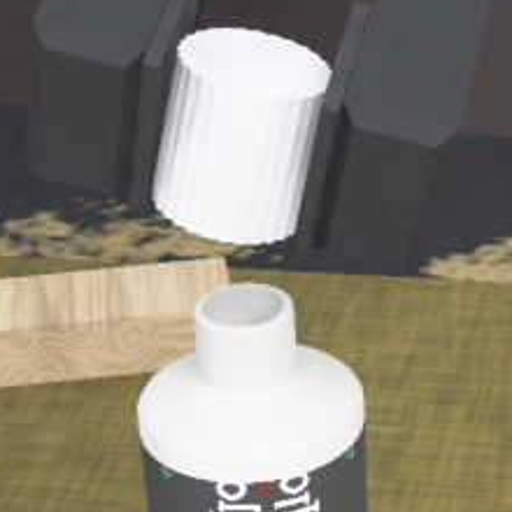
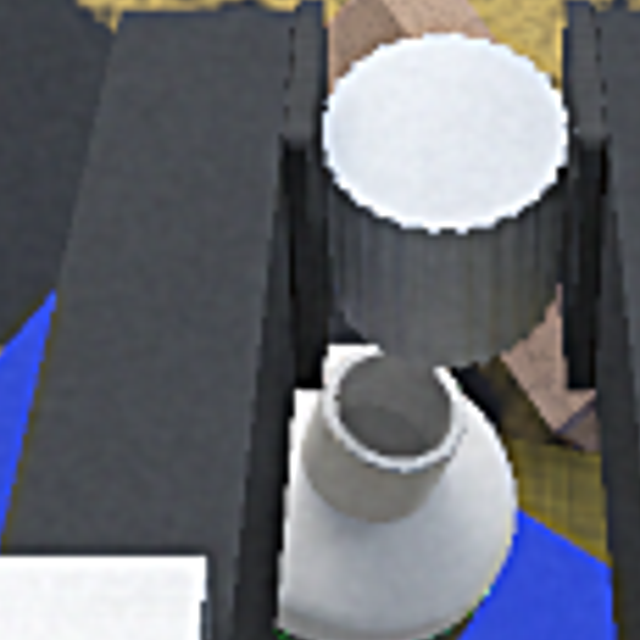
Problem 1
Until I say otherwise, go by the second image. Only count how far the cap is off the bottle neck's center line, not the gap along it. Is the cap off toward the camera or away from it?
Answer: away
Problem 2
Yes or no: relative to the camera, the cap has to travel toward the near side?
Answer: Yes
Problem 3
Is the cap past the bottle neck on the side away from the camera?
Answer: Yes
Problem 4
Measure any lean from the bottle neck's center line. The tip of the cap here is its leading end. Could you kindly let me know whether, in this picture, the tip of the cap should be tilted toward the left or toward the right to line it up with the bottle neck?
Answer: The tip should be tilted toward the left.
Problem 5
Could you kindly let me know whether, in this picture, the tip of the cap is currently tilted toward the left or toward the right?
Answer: The tip is tilted toward the right.
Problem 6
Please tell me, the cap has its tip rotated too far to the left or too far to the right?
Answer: Too far to the right.
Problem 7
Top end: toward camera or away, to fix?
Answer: away
